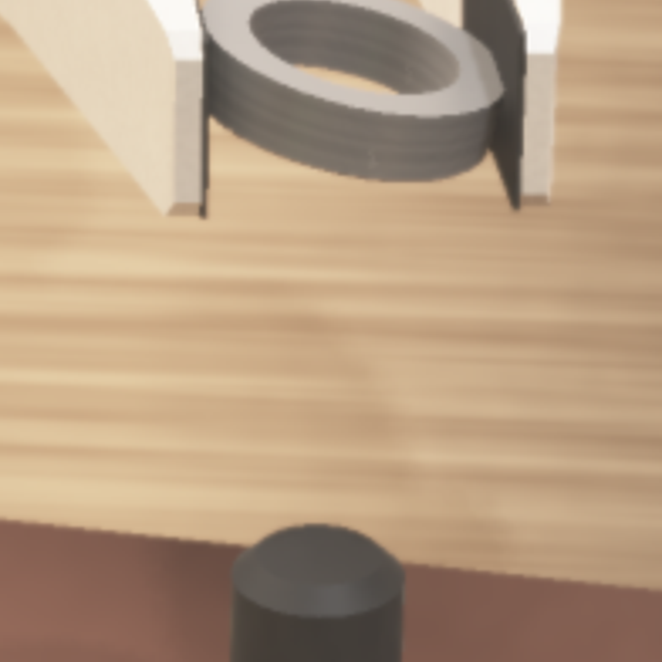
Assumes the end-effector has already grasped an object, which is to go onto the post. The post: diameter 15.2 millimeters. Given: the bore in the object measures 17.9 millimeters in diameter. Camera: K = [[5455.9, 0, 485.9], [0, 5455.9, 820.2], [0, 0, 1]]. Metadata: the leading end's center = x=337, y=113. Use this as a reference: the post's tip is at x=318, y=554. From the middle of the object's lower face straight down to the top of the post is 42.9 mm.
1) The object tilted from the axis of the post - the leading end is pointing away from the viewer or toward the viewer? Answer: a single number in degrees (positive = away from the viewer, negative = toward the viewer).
-1
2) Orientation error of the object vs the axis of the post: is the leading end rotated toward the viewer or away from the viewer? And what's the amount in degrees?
toward, 1°
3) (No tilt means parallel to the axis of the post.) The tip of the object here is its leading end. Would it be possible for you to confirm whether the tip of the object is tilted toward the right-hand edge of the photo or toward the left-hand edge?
It is tilted toward the left-hand edge.
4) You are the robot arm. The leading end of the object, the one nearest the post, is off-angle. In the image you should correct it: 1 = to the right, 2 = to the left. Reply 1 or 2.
1
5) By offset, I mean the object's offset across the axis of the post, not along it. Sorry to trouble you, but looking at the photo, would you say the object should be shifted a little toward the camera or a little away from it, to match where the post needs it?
away
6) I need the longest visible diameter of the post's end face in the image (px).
128 px
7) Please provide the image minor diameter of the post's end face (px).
61 px
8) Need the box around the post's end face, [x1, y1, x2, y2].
[254, 523, 382, 585]
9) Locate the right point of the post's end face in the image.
x=383, y=556
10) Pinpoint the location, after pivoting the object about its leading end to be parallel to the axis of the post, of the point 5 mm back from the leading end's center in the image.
x=339, y=57
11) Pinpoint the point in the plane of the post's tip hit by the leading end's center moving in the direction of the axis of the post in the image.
x=325, y=568
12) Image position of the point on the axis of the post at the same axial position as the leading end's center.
x=331, y=100
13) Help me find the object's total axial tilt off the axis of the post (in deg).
12°
